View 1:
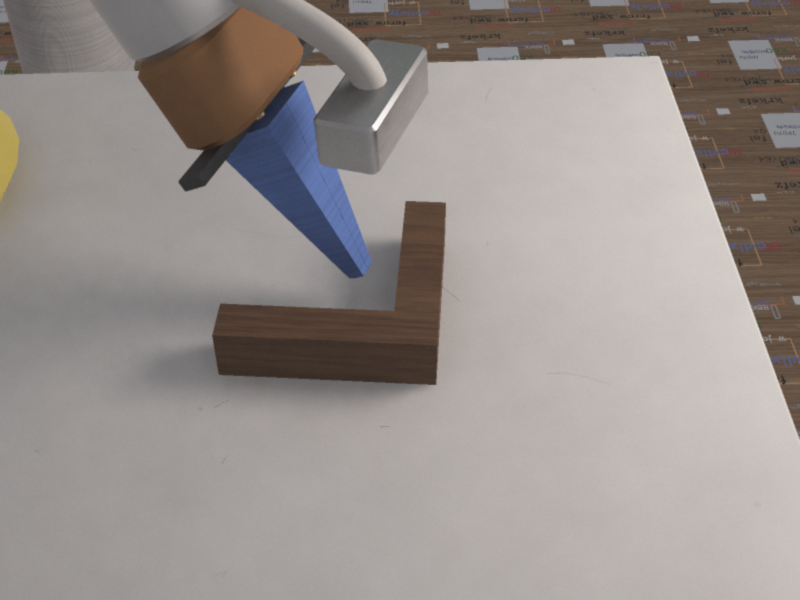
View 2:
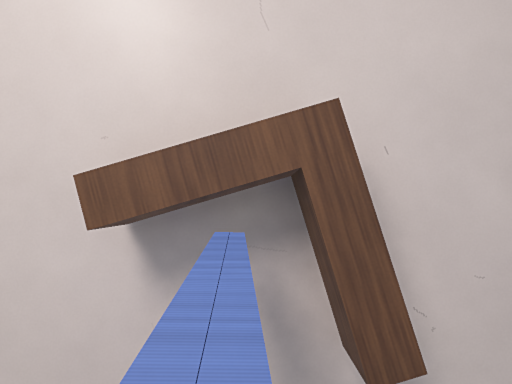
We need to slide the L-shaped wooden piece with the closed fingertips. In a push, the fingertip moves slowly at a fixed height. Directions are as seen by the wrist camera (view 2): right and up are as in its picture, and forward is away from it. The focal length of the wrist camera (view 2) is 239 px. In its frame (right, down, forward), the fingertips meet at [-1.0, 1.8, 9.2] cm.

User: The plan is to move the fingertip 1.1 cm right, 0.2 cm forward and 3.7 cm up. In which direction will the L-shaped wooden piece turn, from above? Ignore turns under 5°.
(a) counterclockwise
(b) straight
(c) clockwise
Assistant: c

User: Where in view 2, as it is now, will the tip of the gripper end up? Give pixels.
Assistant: [258, 144]
